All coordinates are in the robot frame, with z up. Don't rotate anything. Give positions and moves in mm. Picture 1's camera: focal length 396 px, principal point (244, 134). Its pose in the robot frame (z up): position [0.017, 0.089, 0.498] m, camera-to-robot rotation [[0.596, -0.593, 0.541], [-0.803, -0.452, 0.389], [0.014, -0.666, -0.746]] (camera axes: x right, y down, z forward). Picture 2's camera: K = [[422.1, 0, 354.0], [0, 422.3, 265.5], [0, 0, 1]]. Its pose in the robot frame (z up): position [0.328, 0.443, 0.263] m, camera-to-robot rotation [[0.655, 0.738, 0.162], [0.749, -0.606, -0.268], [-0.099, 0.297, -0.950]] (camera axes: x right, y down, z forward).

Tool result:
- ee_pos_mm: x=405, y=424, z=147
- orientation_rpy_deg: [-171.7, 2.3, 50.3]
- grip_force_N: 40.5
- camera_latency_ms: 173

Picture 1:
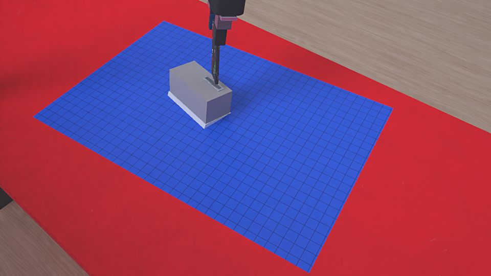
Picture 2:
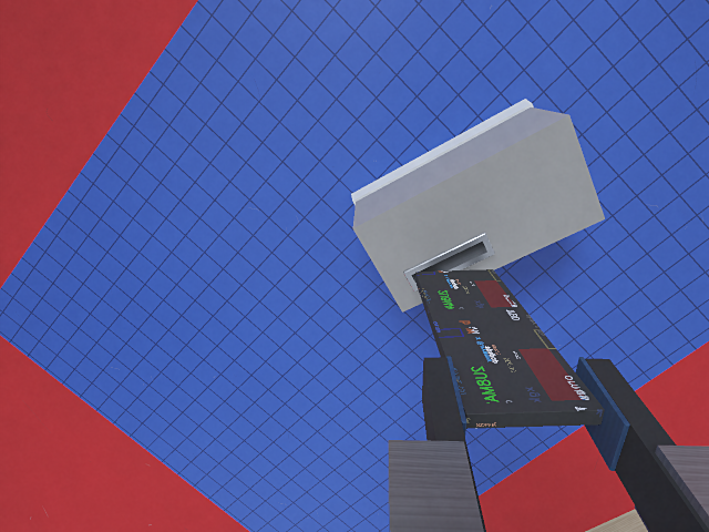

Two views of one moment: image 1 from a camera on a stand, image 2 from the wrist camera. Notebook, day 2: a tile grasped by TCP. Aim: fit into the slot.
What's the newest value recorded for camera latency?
173 ms
